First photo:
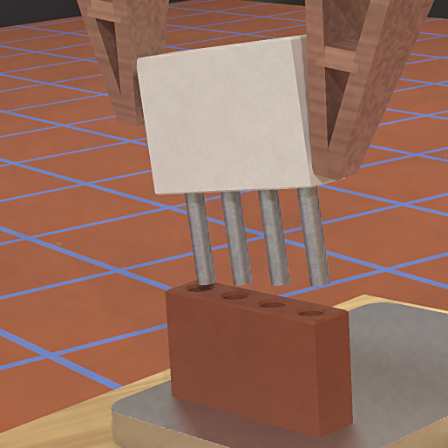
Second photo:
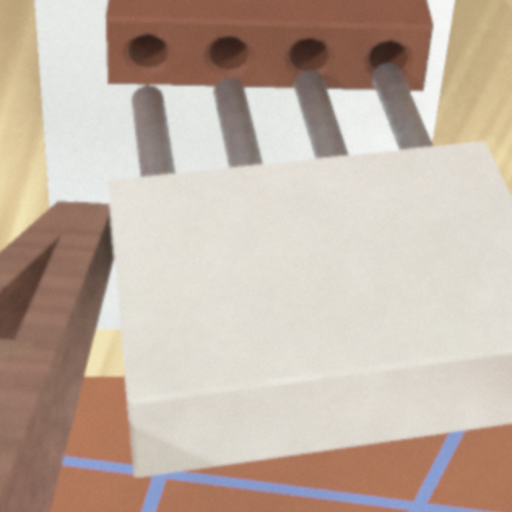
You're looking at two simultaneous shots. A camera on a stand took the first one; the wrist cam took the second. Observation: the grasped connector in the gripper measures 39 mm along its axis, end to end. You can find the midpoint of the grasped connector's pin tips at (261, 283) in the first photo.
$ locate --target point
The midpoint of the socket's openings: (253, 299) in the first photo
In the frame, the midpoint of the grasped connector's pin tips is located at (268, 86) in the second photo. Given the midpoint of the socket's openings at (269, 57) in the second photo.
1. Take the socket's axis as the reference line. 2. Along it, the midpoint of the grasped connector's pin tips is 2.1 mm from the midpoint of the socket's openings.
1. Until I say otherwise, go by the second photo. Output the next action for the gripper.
Tilt the grasped connector's back end 8.1° left and 2.2° towards the camera, pivoting on its leading end. Turn it 2.2° clockwise, as seen from its back end. Shift the grasped connector 2 mm towards the camera. Then push it straight in.
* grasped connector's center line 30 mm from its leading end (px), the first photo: (235, 100)
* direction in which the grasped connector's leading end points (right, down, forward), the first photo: [0.15, 0.98, 0.10]
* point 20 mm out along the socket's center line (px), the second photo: (275, 190)
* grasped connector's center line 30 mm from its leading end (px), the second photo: (332, 318)
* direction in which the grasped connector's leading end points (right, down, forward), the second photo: [-0.18, -0.58, 0.79]
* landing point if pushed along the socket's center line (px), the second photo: (268, 74)
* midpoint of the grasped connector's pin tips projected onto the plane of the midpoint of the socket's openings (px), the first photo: (262, 295)
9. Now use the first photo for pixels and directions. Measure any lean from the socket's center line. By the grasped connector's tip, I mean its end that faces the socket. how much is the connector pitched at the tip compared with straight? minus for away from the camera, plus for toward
+6.7°
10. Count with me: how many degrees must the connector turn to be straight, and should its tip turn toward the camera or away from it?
6.7 degrees, away from the camera.
